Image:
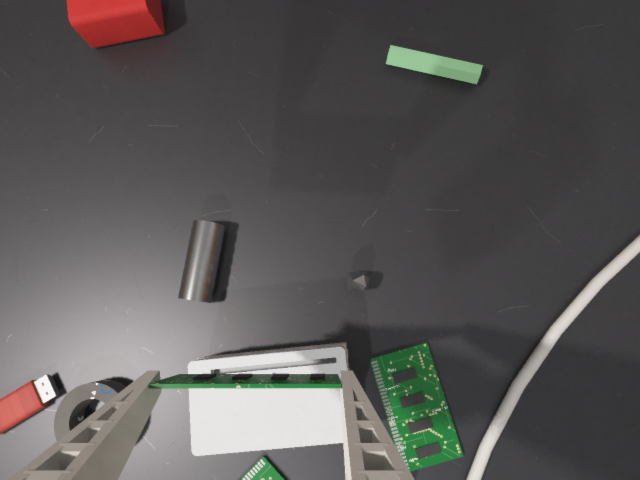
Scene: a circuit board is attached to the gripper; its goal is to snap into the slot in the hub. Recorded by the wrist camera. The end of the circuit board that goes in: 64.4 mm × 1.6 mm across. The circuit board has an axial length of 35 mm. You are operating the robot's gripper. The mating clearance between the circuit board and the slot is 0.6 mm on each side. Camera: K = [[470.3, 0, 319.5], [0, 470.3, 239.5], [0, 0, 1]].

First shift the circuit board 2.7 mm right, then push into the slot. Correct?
No. That move goes the wrong way. Tilt the circuit board's tail end 4 degrees left, pivoting on its leading end. Twist it 6 degrees counterclockwise, as seen from its tail end. Move the circuit board 2.7 mm left. Then guide it straight in.
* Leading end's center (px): (258, 376)
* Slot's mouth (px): (273, 366)
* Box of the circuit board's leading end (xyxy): [182, 374, 335, 378]
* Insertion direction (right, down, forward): [0.07, 0.18, 0.98]
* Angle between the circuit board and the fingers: 25 degrees
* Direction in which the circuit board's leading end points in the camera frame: [0.00, 0.19, 0.98]
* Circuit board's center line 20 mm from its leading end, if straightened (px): (247, 381)
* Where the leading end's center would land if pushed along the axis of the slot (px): (278, 365)
